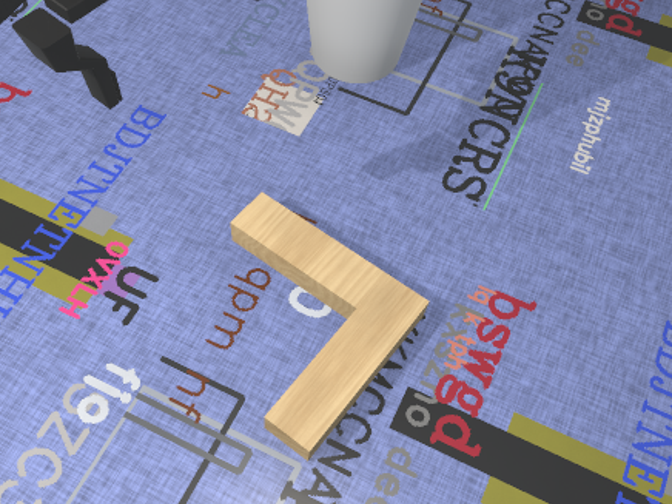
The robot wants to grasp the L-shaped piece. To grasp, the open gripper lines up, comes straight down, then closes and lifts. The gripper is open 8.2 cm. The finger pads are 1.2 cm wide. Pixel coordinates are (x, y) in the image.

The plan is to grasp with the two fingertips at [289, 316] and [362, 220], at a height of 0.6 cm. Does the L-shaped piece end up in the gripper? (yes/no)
yes
